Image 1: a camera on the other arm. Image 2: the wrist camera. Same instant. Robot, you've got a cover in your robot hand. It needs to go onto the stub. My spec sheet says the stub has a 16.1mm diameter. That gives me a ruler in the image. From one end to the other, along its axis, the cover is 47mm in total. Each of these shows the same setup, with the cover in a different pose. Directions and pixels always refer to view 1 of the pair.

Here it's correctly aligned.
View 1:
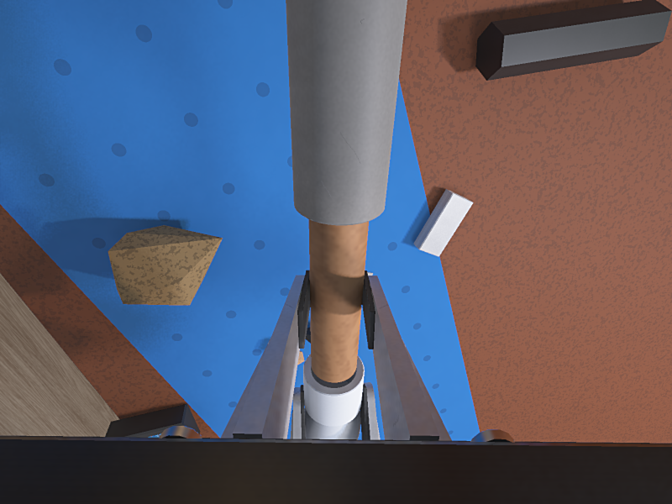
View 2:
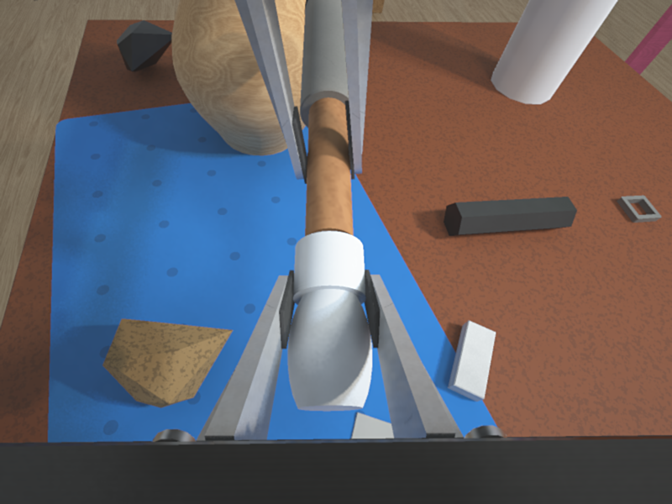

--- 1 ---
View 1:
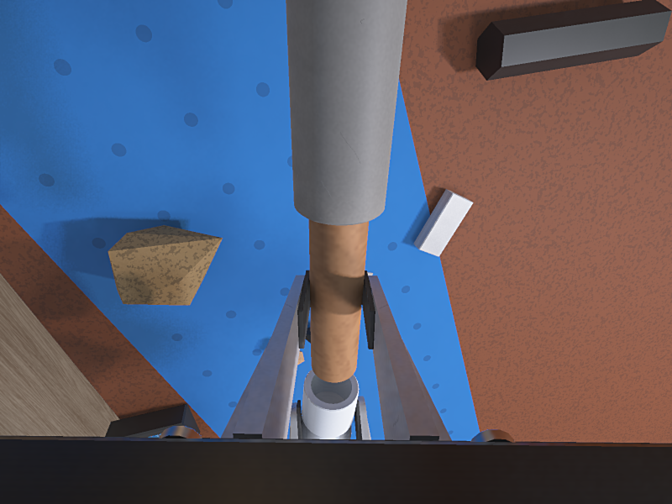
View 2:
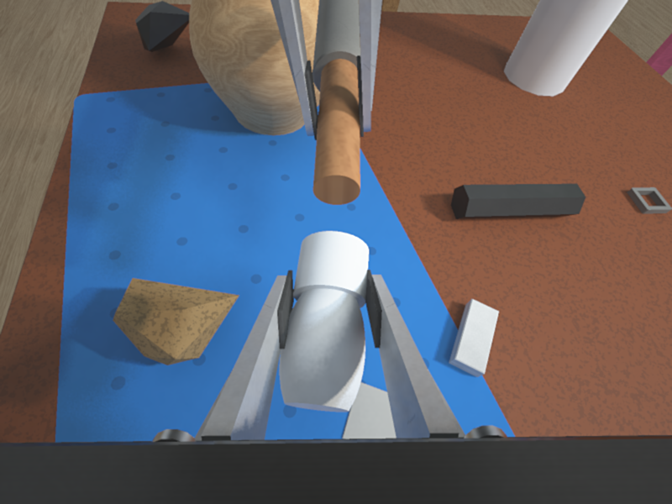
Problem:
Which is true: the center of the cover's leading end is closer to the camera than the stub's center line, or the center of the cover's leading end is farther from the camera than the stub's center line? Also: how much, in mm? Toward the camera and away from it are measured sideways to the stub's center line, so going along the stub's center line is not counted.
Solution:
farther, 5.4 mm
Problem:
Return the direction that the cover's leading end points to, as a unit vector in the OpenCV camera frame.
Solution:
[0.10, -0.85, -0.51]

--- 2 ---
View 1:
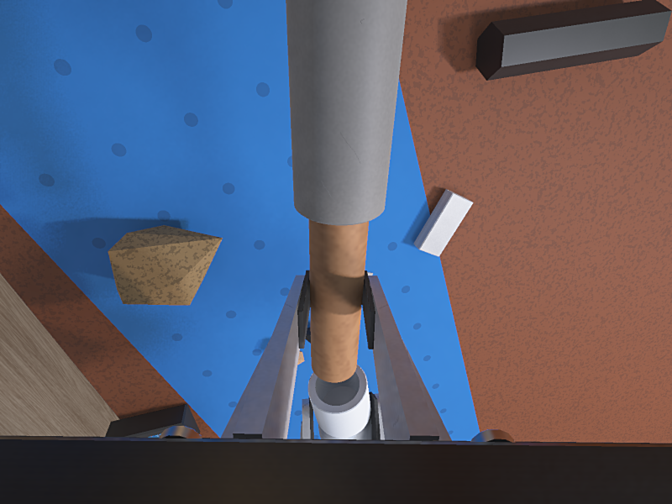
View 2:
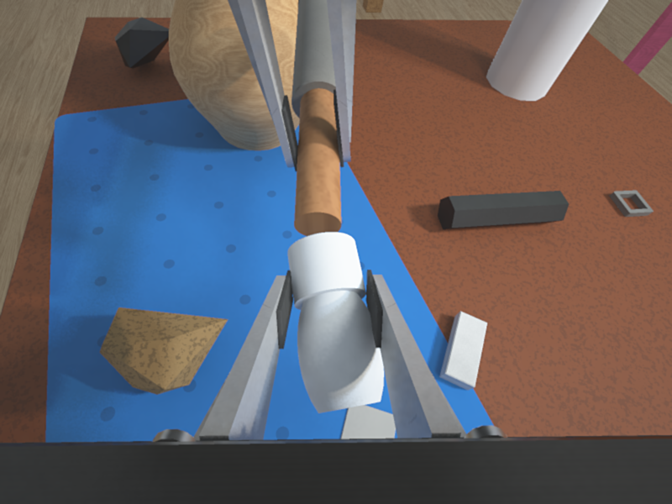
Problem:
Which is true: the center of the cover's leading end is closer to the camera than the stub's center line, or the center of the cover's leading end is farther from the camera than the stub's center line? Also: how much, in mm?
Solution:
closer, 1.4 mm
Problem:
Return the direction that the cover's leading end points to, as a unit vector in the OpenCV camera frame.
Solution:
[-0.13, -0.79, -0.60]

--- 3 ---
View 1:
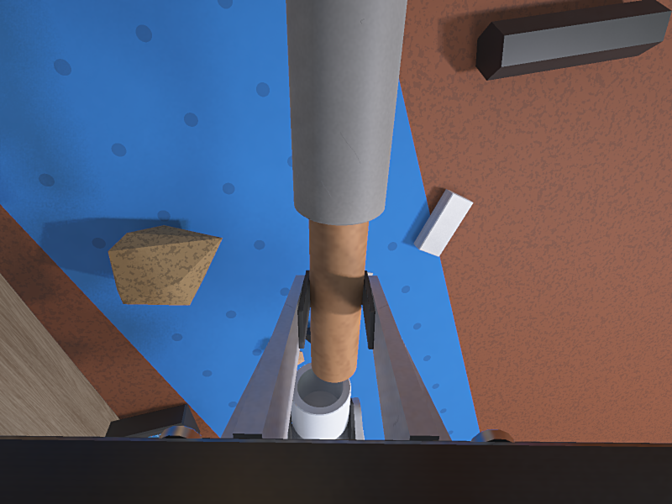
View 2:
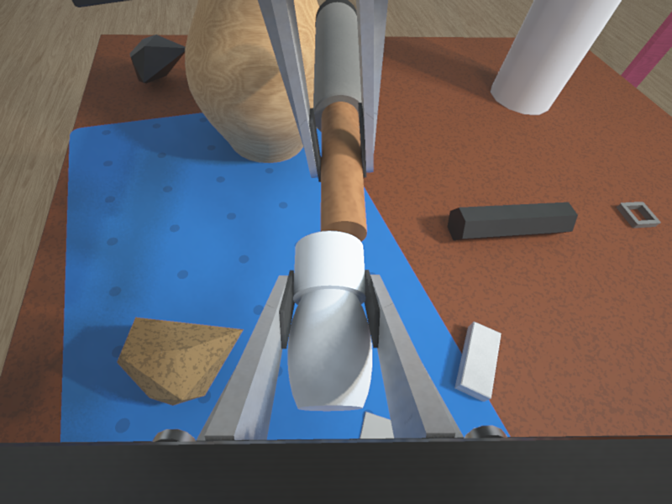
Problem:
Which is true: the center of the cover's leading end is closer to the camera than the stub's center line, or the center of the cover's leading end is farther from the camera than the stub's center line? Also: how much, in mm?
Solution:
closer, 3.8 mm
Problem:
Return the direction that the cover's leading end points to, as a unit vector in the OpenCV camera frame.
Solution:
[0.02, -0.83, -0.55]

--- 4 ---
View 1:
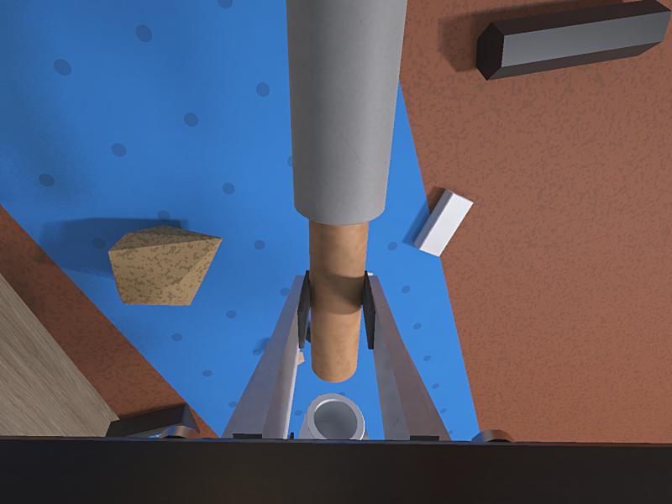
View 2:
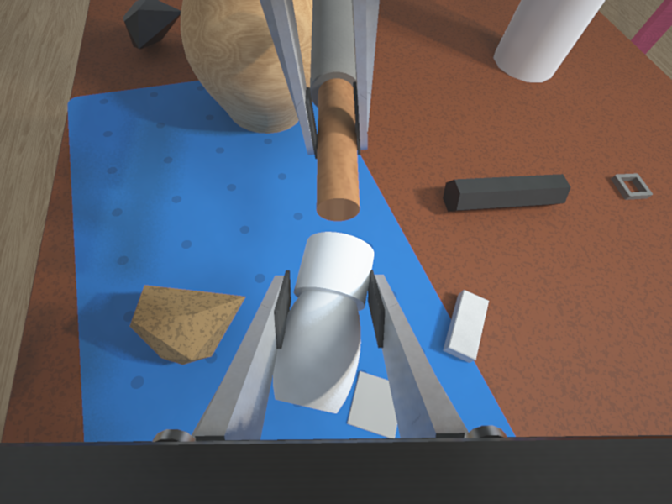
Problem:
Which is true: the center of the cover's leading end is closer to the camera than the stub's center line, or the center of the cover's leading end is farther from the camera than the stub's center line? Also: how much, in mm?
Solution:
closer, 8.6 mm
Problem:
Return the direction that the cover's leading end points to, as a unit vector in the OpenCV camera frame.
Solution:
[0.23, -0.83, -0.51]
